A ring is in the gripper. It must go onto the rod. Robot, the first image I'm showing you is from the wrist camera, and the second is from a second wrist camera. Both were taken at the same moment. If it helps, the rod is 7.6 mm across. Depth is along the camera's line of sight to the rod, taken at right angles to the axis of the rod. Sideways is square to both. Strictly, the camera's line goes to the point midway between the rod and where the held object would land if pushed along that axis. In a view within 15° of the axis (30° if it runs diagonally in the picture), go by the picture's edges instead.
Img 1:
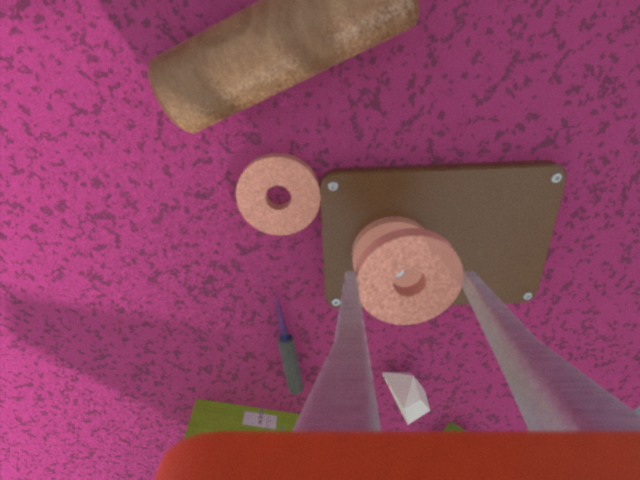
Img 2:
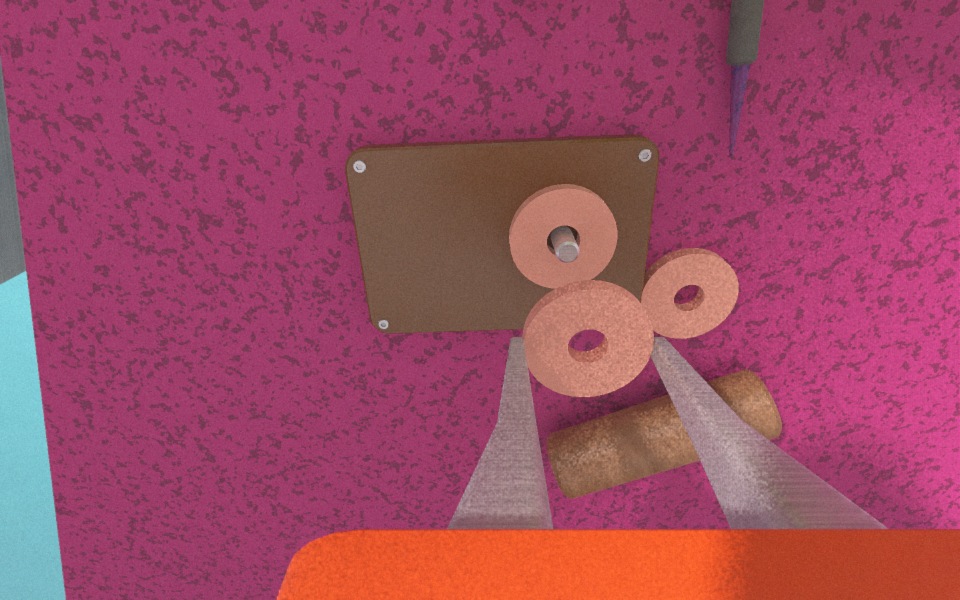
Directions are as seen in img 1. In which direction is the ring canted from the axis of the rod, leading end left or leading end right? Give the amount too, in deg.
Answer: 1° left
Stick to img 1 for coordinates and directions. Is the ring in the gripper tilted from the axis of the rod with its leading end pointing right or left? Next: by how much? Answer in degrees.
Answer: 1° left
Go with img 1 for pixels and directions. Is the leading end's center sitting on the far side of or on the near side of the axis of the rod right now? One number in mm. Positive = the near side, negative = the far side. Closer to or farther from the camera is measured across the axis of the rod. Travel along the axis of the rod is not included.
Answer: 15.3
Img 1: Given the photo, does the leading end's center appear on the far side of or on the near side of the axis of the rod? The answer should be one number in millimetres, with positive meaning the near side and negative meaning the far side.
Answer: 15.3
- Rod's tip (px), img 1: (397, 271)
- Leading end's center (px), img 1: (406, 273)
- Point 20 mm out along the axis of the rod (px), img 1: (405, 299)
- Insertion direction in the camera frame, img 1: [0.00, -0.48, 0.88]
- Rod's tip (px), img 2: (568, 253)
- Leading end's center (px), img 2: (584, 335)
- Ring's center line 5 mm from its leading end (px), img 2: (587, 344)
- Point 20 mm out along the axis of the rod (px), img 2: (578, 280)
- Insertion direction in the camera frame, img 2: [0.00, -0.48, 0.88]
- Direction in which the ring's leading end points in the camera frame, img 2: [0.03, -0.48, 0.88]
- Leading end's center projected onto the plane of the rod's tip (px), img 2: (571, 294)
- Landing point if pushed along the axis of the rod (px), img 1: (394, 239)
